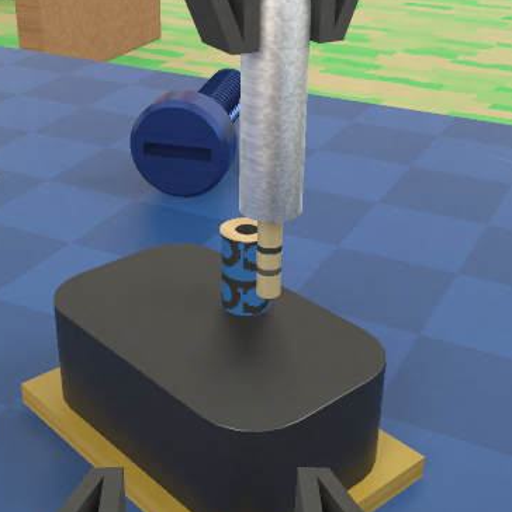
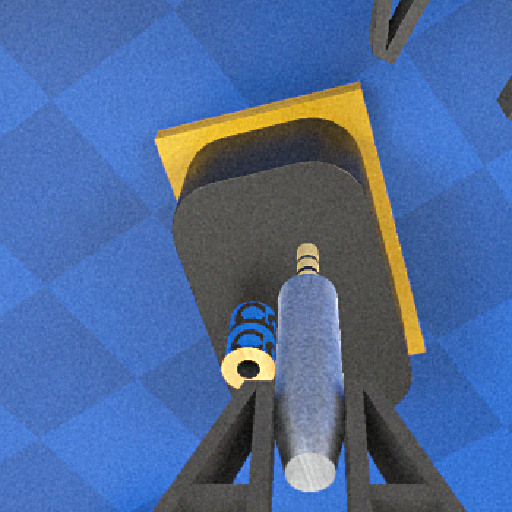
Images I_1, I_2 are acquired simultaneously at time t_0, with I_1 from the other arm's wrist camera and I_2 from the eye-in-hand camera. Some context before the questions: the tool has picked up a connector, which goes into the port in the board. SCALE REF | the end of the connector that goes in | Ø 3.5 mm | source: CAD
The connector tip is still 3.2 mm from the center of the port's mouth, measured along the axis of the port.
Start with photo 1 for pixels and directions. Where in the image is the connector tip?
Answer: [268, 295]
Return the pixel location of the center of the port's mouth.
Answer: [247, 229]
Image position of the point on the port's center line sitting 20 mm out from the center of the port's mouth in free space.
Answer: [249, 120]
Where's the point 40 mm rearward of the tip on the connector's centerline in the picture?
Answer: [275, 20]
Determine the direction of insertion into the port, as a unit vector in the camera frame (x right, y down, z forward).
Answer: [0.00, 0.89, 0.46]
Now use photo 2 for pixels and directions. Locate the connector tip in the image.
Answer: [307, 251]
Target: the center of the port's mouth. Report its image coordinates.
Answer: [248, 369]
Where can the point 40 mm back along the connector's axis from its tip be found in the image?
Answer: [309, 417]
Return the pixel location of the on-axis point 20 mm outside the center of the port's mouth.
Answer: [240, 449]
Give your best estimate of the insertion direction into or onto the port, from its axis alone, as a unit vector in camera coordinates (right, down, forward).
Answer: [0.00, -0.43, 0.90]
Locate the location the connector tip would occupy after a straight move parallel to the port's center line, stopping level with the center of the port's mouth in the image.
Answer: [307, 241]
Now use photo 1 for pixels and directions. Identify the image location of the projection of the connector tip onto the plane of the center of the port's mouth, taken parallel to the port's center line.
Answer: [267, 314]
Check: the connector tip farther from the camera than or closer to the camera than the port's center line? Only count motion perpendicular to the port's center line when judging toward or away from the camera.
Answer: Closer
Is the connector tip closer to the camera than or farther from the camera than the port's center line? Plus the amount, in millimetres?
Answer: Closer, 28.2 mm
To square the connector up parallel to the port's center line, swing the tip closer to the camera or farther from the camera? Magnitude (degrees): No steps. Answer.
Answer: Closer, 1°
